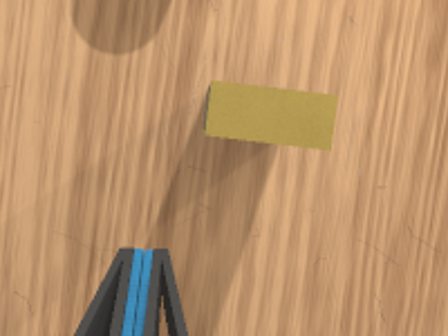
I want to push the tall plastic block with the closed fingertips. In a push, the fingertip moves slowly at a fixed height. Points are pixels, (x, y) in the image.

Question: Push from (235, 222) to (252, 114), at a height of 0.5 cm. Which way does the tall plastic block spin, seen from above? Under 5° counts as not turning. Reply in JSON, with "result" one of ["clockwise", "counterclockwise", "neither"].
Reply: {"result": "counterclockwise"}
